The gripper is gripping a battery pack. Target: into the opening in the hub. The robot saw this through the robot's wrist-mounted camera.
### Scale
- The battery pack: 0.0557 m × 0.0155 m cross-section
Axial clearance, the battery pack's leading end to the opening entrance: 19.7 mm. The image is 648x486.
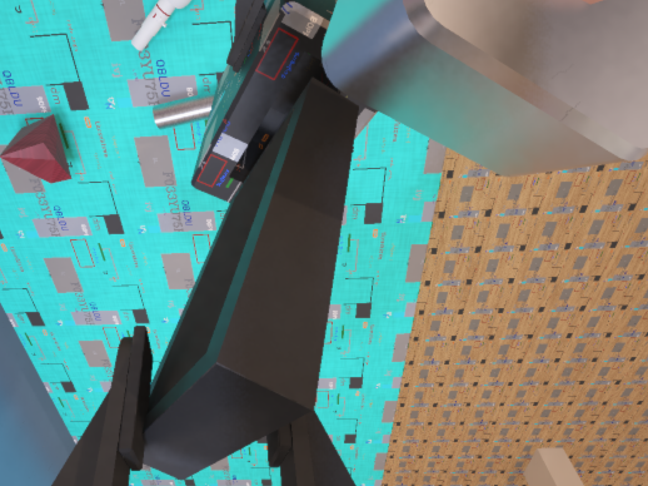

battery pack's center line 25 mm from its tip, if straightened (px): [282, 216]
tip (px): [286, 160]
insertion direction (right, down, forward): [0.10, -0.75, 0.66]
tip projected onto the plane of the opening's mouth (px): [288, 125]
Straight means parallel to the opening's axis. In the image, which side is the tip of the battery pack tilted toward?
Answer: Right
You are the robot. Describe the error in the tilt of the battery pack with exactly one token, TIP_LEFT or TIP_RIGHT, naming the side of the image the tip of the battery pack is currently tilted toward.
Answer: TIP_RIGHT
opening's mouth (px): [283, 132]
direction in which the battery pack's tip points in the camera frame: [0.24, -0.68, 0.69]
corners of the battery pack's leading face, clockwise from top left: [312, 76], [359, 106], [266, 223], [229, 203]
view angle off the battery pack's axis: 35°
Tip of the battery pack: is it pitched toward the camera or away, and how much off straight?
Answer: Away, 4°
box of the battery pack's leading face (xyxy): [229, 76, 359, 223]
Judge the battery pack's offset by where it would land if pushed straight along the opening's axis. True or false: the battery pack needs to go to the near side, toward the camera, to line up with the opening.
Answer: False
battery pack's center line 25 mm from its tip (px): [269, 210]
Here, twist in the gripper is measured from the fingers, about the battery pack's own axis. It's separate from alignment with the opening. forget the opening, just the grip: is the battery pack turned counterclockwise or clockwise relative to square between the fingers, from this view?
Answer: clockwise
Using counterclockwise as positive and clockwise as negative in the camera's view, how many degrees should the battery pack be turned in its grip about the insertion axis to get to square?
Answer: +22°
